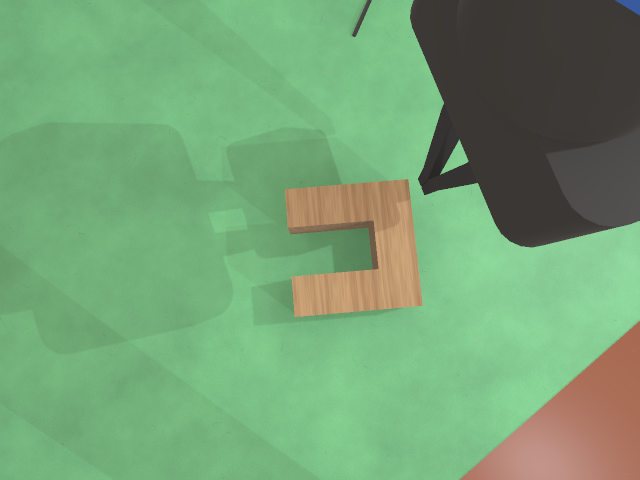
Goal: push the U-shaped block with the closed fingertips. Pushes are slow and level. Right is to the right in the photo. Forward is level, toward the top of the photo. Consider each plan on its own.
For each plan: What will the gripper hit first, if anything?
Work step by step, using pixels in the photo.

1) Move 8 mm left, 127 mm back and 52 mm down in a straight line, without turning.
Path of the gripper's tip: [427, 184] to [406, 361]
Height above the table: 44 mm to -7 mm
After 31 mm, a finger hits the U-shaped block at [413, 222].
Answer: The U-shaped block

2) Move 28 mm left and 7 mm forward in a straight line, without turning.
Path of the gripper's tip: [427, 184] to [387, 174]
Height above the table: 44 mm to 44 mm
Nothing is in the way.
Answer: Nothing

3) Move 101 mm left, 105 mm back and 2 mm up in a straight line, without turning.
Path of the gripper's tip: [427, 184] to [280, 338]
Height above the table: 44 mm to 46 mm
Nothing is in the way.
Answer: Nothing
